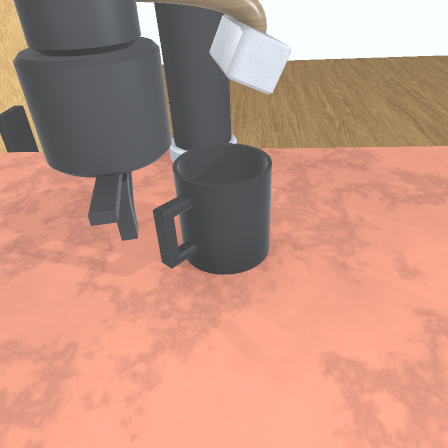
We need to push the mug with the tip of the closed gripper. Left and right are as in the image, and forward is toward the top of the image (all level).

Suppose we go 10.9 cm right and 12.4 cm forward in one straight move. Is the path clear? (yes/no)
no
